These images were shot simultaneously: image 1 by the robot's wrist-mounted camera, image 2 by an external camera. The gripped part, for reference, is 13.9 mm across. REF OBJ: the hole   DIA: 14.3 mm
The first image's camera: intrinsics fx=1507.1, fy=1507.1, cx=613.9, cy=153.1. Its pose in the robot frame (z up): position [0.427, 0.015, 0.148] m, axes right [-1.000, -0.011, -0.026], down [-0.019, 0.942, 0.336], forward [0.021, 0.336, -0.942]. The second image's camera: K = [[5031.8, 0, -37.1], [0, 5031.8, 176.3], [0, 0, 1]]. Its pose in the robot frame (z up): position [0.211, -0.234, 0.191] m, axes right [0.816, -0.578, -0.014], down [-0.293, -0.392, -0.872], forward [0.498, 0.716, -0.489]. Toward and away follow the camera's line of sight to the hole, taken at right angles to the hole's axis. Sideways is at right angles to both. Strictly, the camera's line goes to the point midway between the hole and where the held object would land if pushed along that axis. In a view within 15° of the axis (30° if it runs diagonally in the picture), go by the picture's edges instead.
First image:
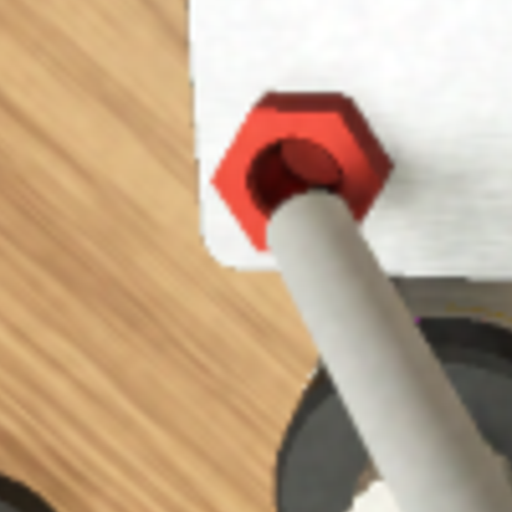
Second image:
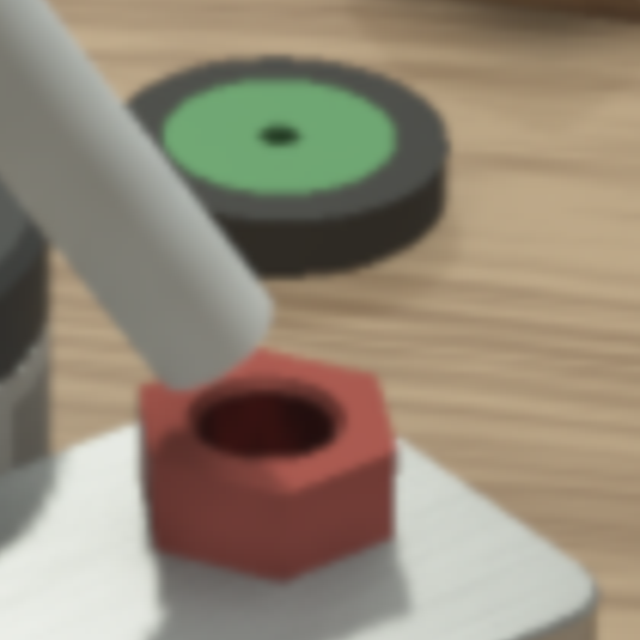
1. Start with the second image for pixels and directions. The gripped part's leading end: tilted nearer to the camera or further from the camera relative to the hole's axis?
Further
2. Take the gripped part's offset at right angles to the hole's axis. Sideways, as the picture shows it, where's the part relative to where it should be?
Too far left
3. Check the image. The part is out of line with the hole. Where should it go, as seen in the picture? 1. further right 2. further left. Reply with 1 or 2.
1
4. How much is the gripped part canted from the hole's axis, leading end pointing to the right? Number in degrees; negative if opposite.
+32
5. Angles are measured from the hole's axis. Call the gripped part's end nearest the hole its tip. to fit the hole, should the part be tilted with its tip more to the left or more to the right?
left
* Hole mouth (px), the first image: (296, 184)
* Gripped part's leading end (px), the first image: (308, 228)
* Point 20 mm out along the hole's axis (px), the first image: (266, 231)
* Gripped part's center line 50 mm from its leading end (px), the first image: (421, 438)
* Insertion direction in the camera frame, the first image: [0.03, -0.34, 0.94]
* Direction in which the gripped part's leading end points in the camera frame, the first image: [-0.45, -0.53, 0.72]
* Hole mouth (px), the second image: (266, 417)
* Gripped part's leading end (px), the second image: (213, 338)
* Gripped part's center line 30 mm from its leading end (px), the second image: (53, 130)
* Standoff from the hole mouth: 9 mm
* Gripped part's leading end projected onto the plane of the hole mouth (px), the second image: (212, 411)
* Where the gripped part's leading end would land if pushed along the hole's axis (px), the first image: (320, 208)
